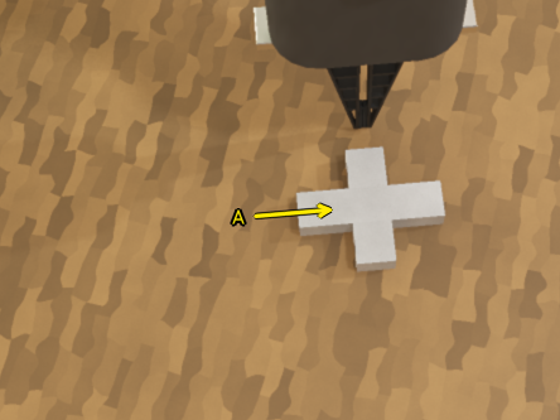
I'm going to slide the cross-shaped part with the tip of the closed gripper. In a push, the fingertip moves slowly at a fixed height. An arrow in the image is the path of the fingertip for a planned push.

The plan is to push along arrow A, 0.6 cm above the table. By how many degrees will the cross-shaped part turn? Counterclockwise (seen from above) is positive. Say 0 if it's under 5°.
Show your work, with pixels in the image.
The push goes from [256, 216] to [329, 209].
In the image, it goes mostly right.
The center of mass is at [370, 208].
The push's line passes through the center of mass.
Pushing right, through the center of mass, slides it with almost no turn.
Answer: 0
